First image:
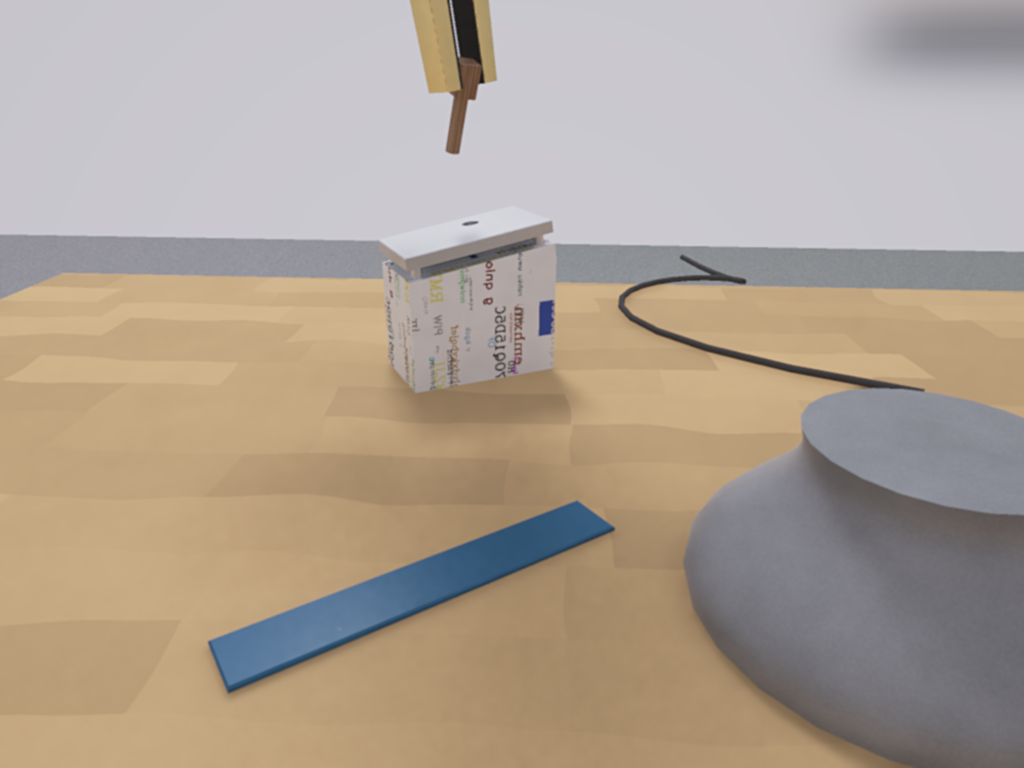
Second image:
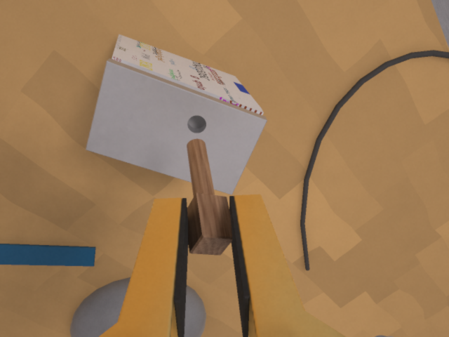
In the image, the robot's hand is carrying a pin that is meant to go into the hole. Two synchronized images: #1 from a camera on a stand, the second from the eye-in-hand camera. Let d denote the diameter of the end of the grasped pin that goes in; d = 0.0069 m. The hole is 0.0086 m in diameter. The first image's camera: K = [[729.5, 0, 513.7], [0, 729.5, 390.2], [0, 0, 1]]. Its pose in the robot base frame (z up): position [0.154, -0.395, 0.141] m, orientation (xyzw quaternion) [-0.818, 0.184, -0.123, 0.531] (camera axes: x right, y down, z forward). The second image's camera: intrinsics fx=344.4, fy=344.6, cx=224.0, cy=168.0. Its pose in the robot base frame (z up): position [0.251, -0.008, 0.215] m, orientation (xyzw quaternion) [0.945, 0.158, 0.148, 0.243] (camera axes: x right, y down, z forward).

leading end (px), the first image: [452, 151]
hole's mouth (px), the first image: [470, 223]
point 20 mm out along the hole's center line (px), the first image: [463, 182]
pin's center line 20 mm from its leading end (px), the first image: [459, 109]
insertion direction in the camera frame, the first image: [0.13, 0.88, 0.46]
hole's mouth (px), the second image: [196, 124]
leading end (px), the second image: [196, 145]
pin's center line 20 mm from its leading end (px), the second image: [203, 188]
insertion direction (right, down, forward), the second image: [-0.06, -0.47, 0.88]
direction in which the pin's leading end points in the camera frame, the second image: [-0.17, -0.74, 0.65]
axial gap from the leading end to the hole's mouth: 34.0 mm
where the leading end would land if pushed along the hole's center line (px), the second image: [196, 114]
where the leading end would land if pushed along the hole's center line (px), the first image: [464, 222]
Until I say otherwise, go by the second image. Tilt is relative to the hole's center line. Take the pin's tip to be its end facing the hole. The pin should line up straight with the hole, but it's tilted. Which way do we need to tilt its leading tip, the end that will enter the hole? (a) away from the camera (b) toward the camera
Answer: a
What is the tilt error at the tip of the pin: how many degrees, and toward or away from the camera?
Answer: 20.3° toward the camera
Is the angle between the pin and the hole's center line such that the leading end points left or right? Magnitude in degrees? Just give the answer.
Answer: 7.3° left
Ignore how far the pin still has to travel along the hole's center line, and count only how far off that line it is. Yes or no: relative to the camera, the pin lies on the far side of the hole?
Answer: No
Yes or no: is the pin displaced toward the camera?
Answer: Yes
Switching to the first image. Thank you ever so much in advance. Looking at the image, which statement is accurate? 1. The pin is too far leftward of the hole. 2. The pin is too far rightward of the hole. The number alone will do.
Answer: 1
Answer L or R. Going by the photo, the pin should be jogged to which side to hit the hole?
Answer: R
